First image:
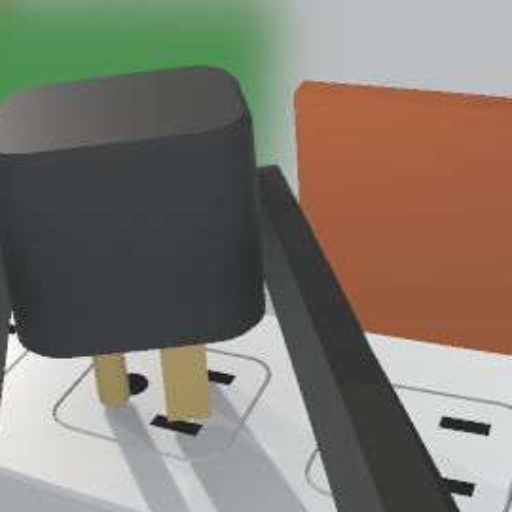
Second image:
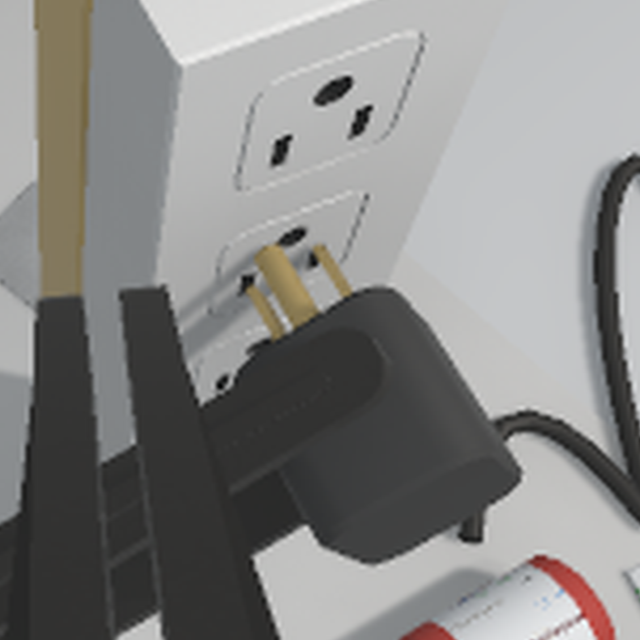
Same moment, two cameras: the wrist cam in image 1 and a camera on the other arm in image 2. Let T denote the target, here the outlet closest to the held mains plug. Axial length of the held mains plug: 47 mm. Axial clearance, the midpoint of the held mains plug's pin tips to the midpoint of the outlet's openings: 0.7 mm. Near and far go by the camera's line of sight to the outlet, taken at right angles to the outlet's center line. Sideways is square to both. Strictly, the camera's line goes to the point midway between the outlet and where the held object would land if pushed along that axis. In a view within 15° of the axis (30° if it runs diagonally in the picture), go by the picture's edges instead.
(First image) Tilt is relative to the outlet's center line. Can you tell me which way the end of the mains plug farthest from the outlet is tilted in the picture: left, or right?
Left
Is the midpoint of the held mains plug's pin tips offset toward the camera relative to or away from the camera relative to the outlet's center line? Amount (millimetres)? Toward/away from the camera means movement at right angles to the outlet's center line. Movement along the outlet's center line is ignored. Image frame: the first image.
Toward, 1.4 mm
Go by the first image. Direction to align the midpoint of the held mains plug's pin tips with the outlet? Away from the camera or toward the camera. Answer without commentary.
Away
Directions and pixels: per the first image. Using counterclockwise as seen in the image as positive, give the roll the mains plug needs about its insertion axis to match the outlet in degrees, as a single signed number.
-28.2
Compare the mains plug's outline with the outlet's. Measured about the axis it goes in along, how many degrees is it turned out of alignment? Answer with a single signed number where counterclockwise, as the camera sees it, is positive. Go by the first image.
+28.2 degrees
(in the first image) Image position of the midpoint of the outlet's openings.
(163, 392)
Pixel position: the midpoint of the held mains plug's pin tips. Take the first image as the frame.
(153, 395)
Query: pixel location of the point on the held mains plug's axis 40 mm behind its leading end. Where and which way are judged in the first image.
(120, 152)
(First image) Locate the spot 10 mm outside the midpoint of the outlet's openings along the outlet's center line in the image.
(159, 339)
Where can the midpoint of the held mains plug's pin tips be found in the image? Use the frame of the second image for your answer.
(277, 261)
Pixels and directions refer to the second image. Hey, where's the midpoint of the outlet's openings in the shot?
(285, 256)
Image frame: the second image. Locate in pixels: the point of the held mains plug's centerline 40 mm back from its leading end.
(404, 475)
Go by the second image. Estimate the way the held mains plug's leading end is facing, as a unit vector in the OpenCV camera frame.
[-0.37, -0.79, 0.49]
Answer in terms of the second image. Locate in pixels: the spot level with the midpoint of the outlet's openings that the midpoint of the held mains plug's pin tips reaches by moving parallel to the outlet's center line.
(275, 258)
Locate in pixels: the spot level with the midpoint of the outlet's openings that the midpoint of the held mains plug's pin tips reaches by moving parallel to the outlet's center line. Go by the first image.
(153, 399)
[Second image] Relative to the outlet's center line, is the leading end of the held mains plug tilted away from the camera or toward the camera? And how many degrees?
Away, 1.7°
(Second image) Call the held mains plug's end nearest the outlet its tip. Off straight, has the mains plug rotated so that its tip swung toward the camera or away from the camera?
Away from the camera
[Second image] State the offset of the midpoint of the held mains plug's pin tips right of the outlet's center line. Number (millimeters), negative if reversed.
-1.6
